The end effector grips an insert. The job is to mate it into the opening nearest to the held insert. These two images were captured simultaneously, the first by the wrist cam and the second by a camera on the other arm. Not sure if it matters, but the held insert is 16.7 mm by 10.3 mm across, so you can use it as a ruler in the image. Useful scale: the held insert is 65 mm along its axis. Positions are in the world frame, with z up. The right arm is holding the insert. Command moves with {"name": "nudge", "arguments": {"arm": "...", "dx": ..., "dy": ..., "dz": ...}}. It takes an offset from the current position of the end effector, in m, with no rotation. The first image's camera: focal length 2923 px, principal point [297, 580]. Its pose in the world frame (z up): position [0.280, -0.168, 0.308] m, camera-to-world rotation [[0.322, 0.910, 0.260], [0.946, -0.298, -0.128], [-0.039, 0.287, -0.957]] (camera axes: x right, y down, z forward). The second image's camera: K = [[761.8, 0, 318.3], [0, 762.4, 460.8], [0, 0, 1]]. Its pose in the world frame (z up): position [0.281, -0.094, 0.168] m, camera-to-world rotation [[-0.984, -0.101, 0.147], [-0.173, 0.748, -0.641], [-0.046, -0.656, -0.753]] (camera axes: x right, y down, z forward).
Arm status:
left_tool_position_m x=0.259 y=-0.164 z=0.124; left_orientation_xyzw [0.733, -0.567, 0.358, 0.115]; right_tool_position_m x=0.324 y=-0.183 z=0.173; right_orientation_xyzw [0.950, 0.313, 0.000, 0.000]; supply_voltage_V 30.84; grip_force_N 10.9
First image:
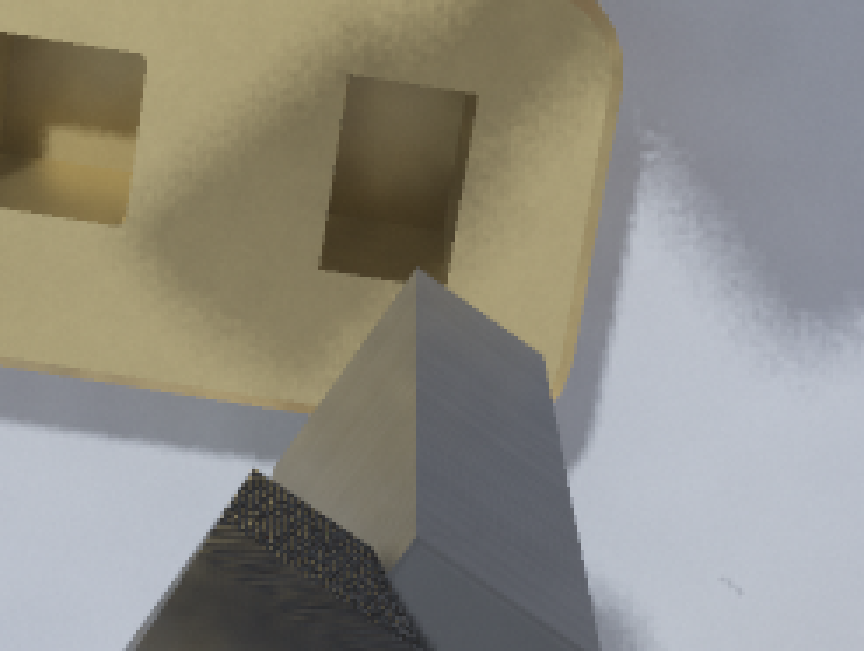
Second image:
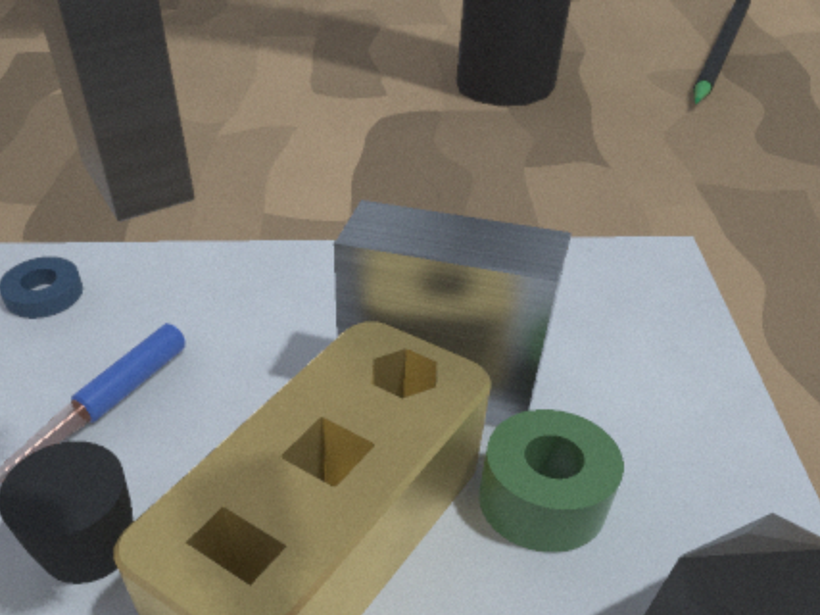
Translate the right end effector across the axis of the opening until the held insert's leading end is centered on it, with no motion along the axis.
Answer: {"name": "nudge", "arguments": {"arm": "right", "dx": -0.002, "dy": 0.000, "dz": 0.000}}

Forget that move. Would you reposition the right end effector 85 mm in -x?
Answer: {"name": "nudge", "arguments": {"arm": "right", "dx": -0.085, "dy": 0.000, "dz": 0.000}}

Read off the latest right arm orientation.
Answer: [0.950, 0.313, 0.000, 0.000]
